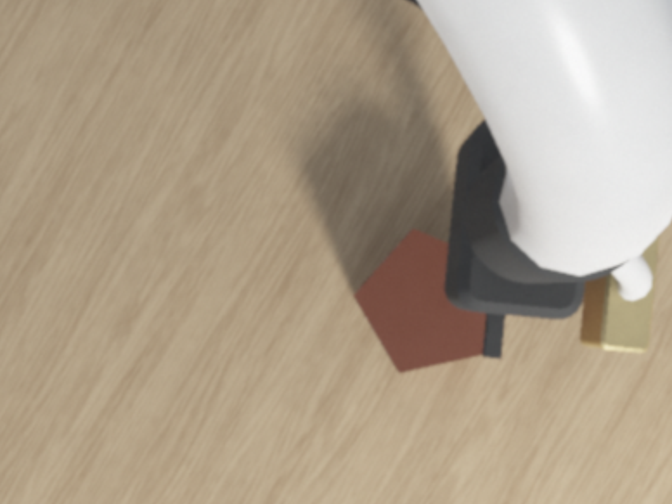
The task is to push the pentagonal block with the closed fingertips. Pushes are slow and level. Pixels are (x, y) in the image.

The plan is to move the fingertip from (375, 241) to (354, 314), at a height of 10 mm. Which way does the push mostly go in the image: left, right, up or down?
down

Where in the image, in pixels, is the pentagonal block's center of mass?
(426, 302)

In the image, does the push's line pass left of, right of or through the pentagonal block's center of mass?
Left of it

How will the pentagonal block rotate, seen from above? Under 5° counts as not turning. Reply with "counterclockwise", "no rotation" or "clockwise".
counterclockwise
